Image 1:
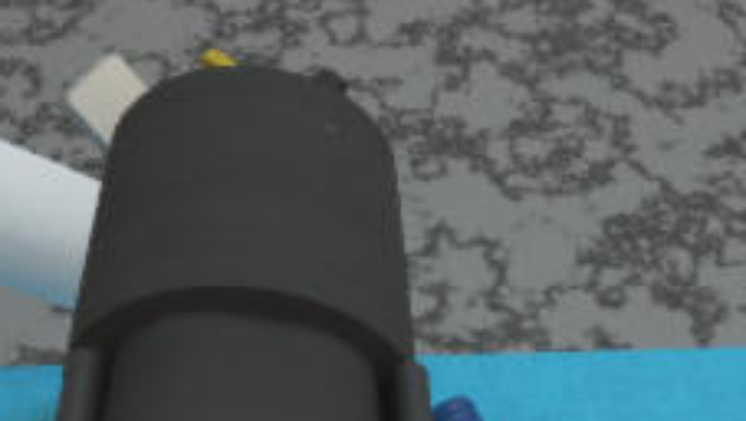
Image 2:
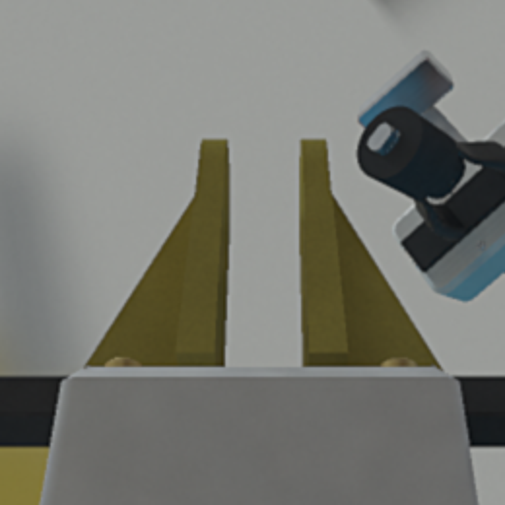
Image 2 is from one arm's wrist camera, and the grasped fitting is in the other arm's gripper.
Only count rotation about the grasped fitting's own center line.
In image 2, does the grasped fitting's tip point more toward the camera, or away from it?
Toward
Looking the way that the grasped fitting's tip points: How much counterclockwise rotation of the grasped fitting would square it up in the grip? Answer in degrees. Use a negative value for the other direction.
10
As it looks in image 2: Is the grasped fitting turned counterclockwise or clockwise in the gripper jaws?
Counterclockwise
